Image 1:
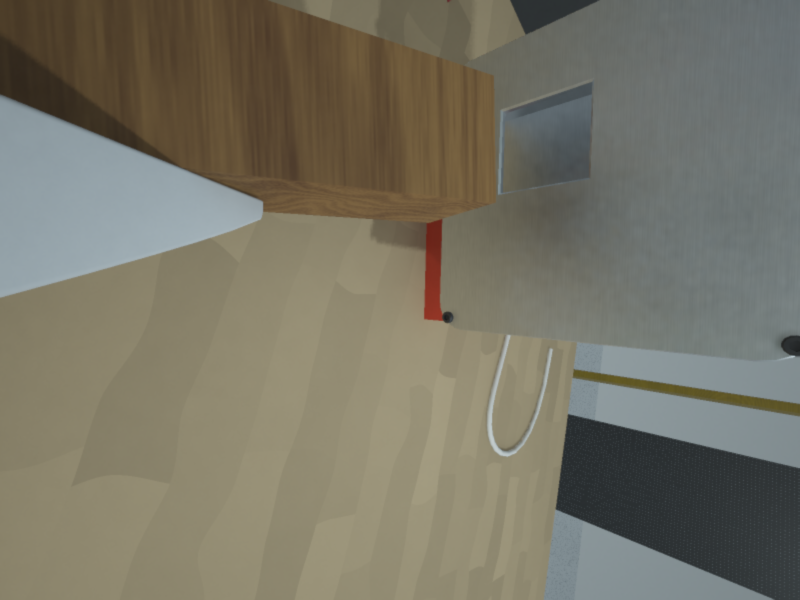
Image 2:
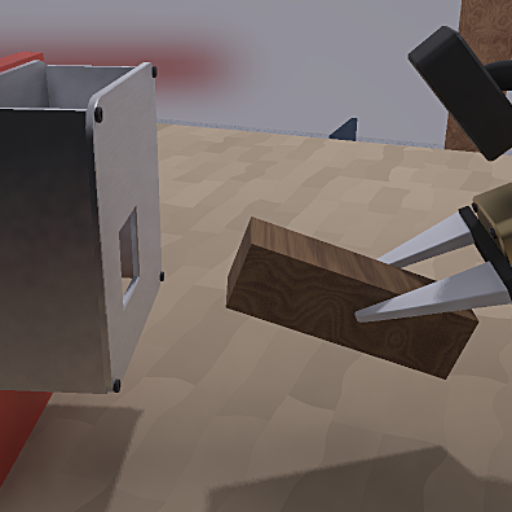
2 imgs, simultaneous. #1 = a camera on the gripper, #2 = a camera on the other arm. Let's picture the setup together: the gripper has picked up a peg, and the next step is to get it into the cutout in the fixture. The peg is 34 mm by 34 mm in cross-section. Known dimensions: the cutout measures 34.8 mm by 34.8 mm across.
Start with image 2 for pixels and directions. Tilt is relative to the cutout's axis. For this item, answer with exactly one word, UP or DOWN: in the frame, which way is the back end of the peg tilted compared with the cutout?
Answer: DOWN

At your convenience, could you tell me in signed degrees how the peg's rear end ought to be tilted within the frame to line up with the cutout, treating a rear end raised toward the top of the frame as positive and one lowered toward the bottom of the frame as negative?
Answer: +17°

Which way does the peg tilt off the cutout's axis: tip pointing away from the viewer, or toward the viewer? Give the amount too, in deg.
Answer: 11° toward

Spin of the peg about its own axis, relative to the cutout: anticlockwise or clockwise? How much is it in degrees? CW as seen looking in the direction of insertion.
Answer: 1° anticlockwise

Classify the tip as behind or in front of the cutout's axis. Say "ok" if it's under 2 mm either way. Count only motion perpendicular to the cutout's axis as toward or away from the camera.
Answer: behind

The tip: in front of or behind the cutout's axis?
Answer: behind
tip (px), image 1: (456, 159)
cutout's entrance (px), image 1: (541, 141)
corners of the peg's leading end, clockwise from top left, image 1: (426, 126), (494, 75), (496, 202), (428, 222)
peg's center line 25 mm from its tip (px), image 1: (385, 147)
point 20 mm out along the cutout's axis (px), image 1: (520, 123)
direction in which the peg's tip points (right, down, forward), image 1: [0.88, -0.05, 0.48]
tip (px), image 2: (238, 260)
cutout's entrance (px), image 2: (130, 256)
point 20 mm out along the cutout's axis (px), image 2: (174, 257)
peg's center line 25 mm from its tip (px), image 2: (288, 277)
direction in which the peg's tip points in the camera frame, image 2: [-0.94, -0.32, -0.13]
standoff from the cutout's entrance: 47.5 mm
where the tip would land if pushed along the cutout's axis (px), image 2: (139, 257)
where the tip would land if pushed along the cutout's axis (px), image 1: (519, 192)

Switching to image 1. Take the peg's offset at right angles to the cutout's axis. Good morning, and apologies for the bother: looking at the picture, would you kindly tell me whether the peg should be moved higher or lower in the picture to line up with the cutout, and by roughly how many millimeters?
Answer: Higher, by 18.6 mm

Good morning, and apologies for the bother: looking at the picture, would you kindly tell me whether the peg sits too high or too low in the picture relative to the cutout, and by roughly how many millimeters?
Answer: Too low, by 18.6 mm
